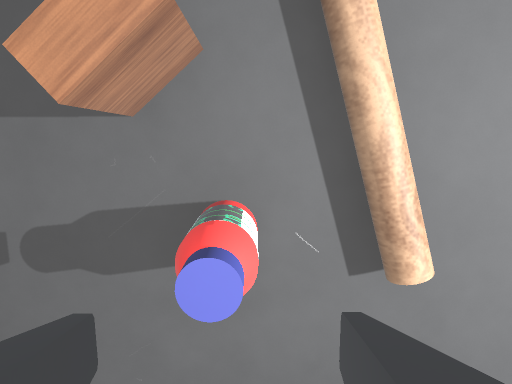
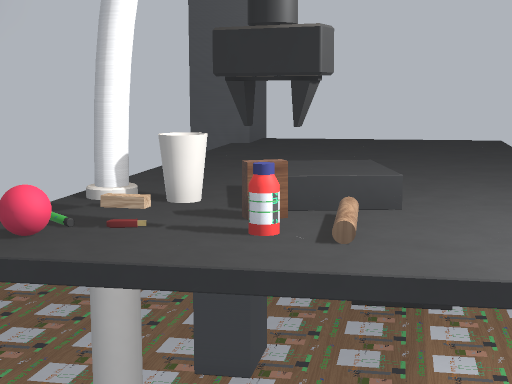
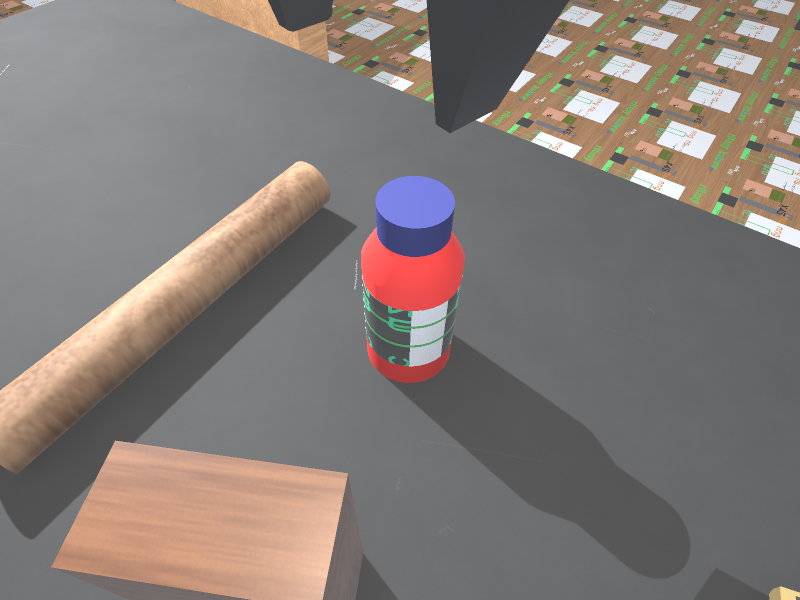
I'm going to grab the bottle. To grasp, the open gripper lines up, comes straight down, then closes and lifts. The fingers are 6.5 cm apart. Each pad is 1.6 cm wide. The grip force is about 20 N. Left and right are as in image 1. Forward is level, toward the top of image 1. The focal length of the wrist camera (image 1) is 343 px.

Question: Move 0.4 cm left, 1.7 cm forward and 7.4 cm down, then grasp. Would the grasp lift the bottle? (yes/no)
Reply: no

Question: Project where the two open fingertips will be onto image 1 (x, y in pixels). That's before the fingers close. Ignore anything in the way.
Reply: (157, 216) and (295, 215)
